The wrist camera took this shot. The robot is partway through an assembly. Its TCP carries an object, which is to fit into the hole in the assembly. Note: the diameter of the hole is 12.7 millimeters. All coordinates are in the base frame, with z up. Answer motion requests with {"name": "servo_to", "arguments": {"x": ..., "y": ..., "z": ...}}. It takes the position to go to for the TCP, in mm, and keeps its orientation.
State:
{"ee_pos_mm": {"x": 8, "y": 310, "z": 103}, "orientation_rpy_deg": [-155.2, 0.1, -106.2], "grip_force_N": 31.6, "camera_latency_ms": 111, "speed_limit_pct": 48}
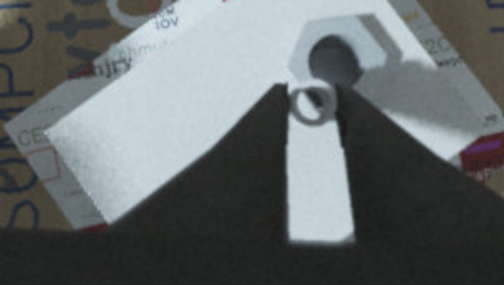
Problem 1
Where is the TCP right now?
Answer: {"x": 8, "y": 310, "z": 103}
